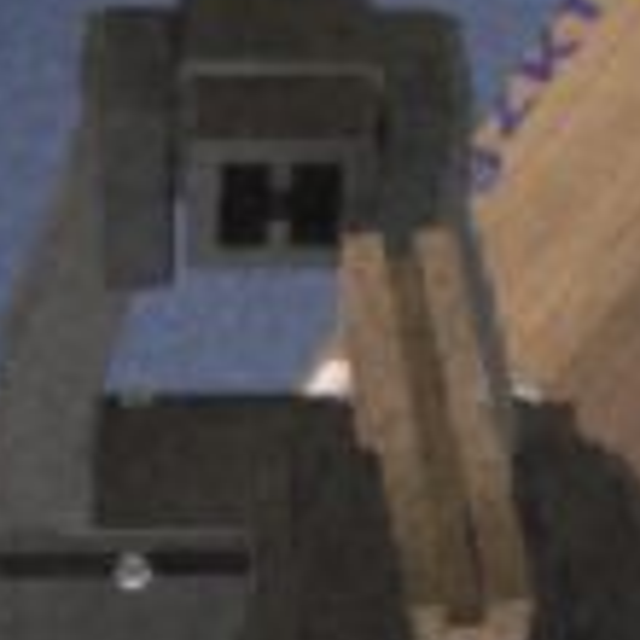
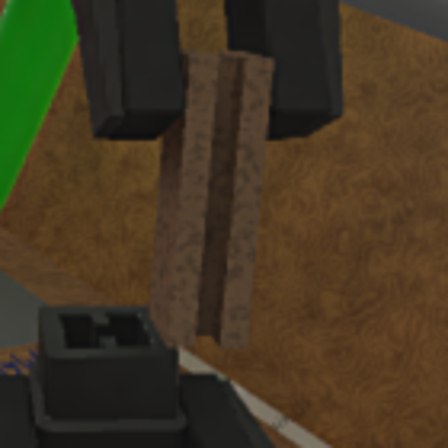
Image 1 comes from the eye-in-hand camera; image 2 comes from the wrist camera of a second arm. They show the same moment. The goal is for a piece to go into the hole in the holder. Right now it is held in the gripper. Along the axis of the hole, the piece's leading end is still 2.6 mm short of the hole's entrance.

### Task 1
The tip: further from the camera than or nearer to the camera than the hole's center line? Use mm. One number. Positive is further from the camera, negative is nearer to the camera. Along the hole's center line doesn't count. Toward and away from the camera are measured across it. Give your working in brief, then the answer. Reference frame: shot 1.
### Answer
Shot 1: tip at [394, 269], hole at [280, 207]
Shot 2: tip at [195, 331], hole at [104, 329]
Let g be the gap along the axis, d the offset away from shot 1's camera, and s the offset to the right in shot 1
s ≈ 11.6 mm
In shot 1 it looks 7.2 mm out along the axis: 0.73 g + 0.68 d - 0.03 s = 7.2
In shot 2 it looks 0.6 mm out along the axis: 0.92 g - 0.38 d + 0.11 s = 0.6
Solving: g = 2.7 mm, d = 8.2 mm
=> 8.2
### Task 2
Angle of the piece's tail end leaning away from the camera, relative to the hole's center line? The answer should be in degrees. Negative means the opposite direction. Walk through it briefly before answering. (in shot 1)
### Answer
If it were straight, the piece would be seen about 49° from end-on
It's seen about 50° from end-on
Its tail end leans 50 - 49 = 1° further from the camera, so its tip points nearer to the camera
=> 1
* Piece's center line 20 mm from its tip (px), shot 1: [423, 427]
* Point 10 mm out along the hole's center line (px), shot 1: [284, 280]
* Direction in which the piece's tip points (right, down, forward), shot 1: [-0.09, -0.60, 0.79]
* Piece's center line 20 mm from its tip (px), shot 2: [206, 200]
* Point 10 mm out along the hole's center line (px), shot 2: [105, 268]
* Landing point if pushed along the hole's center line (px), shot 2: [194, 347]
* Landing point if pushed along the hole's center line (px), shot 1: [392, 250]
